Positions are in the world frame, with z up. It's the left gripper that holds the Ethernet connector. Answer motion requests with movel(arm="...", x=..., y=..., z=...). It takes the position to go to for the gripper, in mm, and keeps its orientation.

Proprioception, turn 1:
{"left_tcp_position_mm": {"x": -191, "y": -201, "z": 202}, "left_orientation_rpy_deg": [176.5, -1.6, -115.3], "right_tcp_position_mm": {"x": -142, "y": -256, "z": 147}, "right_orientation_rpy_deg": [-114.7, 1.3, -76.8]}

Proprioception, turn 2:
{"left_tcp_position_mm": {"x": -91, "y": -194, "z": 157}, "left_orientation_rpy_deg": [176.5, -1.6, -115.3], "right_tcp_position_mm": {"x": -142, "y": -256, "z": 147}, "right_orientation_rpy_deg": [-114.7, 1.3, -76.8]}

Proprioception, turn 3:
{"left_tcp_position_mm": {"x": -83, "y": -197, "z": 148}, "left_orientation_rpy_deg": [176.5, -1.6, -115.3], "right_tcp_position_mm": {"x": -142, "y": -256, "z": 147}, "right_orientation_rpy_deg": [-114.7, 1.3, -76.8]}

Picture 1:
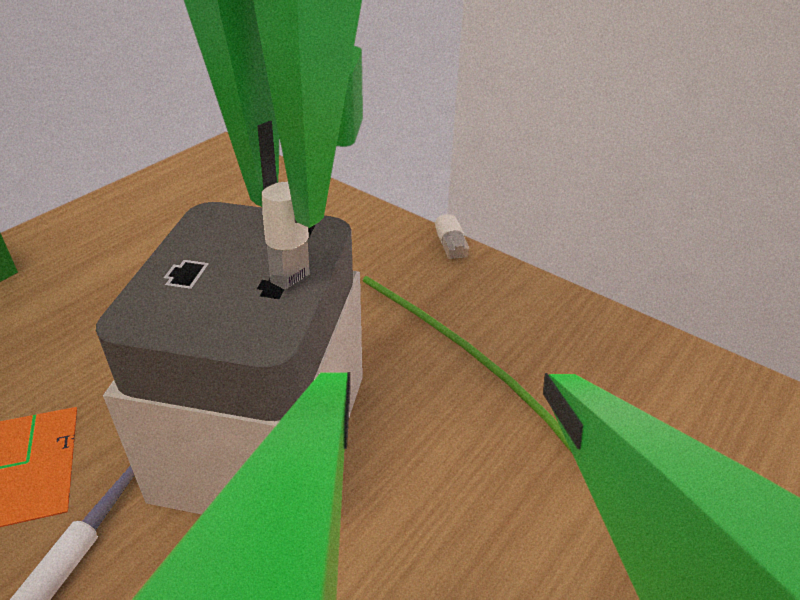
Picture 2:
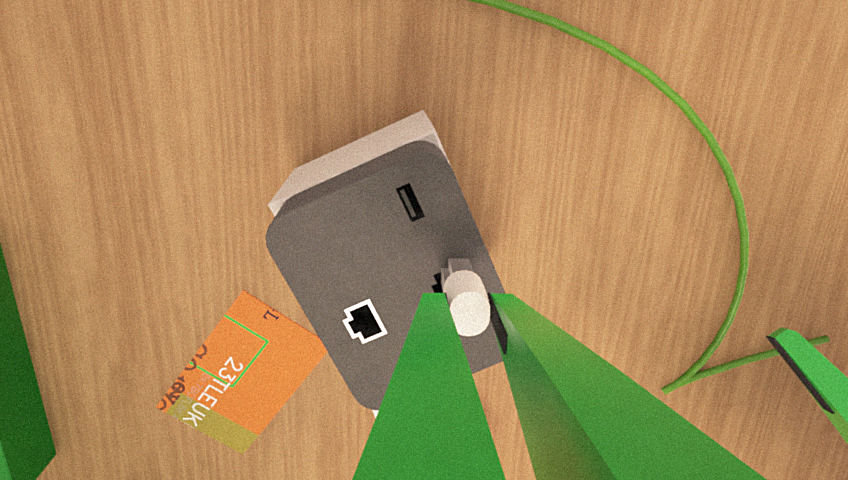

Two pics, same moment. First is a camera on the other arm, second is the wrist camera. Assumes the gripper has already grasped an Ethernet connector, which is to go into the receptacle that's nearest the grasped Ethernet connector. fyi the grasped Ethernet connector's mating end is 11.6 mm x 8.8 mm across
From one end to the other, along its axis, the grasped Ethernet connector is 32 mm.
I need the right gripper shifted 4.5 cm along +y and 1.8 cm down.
movel(arm="right", x=-142, y=-211, z=129)

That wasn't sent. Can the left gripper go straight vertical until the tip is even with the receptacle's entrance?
movel(arm="left", x=-83, y=-197, z=146)
